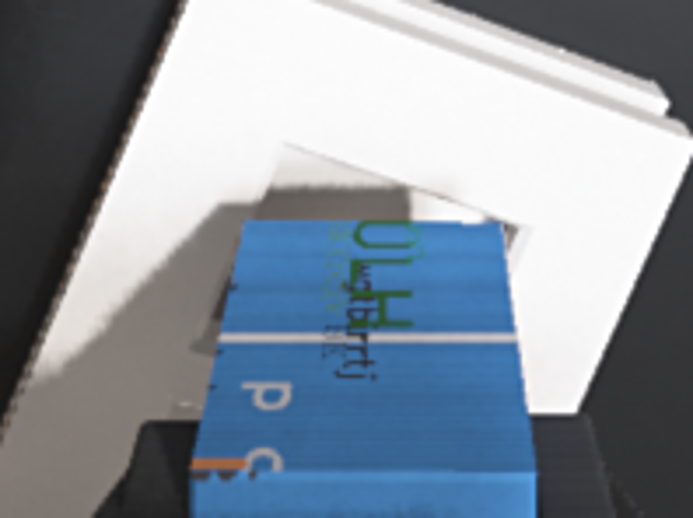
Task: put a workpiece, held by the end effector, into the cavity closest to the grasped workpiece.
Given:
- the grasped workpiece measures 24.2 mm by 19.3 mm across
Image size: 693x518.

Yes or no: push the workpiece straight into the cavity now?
No. Swing the workpiece's back end 6° right and 3° toward the camera, pivoting on its leading end. Twist it 23° clockwise, as seen from its back end. Move the workpiece 4.1 mm away from the camera. Then guide it straight in.
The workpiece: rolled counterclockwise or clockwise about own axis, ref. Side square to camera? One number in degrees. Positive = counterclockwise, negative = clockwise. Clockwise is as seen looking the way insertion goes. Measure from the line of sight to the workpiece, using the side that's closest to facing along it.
1
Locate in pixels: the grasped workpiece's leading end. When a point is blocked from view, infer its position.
x=373, y=309
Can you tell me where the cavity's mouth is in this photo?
x=364, y=287
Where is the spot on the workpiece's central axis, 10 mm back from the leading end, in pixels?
x=370, y=398
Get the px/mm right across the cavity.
9.7
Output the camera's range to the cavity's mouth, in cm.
12.9 cm
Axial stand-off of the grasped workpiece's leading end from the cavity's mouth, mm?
8.7 mm
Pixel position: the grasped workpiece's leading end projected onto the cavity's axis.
x=369, y=349
